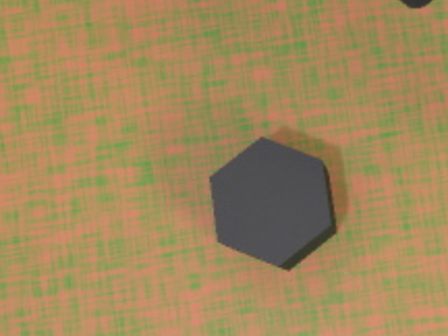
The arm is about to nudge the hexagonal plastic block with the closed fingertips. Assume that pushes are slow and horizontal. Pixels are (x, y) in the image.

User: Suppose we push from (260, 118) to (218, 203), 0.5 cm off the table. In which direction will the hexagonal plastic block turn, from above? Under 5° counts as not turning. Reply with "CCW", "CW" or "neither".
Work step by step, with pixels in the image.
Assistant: In the image, it goes mostly down.
The center of mass is at (275, 205). Projected to the push's height, it's at (279, 209).
The push's line passes left of the center of mass.
Pushing down, left of the center of mass, turns it counterclockwise.
Answer: CCW
